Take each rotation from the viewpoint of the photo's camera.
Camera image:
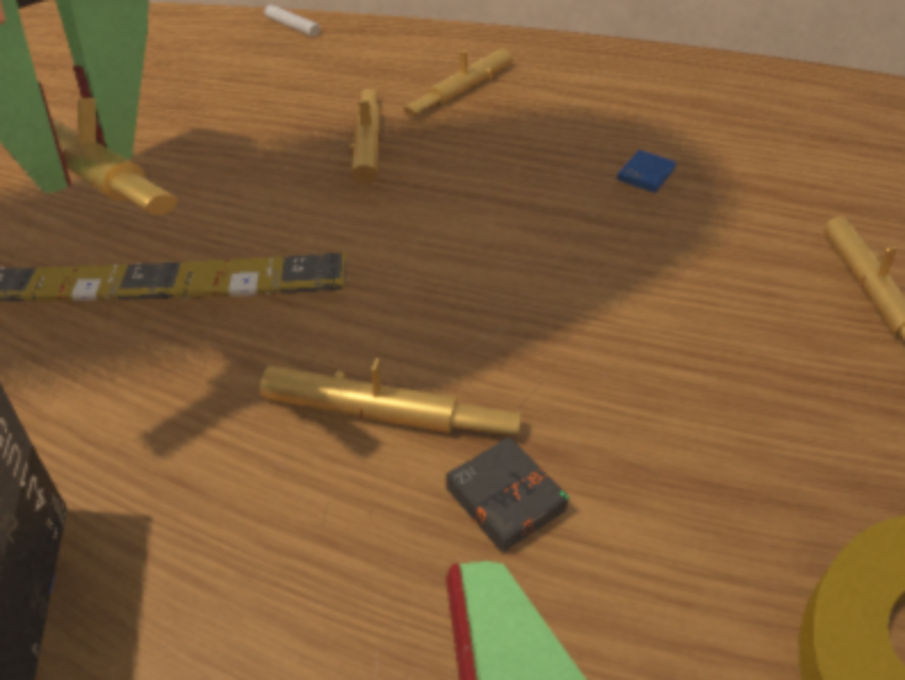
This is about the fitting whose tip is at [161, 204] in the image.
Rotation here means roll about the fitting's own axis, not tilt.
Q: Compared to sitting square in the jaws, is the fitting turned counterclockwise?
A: no
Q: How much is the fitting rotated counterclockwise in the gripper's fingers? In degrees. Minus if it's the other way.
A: -14
